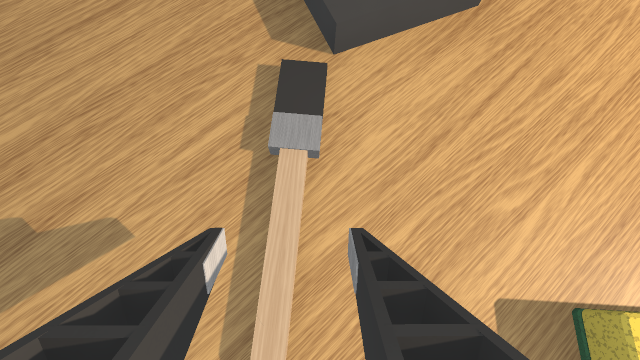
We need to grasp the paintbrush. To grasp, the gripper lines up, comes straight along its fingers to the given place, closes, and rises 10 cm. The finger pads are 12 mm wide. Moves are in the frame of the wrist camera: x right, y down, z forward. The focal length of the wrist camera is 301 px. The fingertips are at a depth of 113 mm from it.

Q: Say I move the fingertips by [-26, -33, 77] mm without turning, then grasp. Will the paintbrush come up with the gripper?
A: No
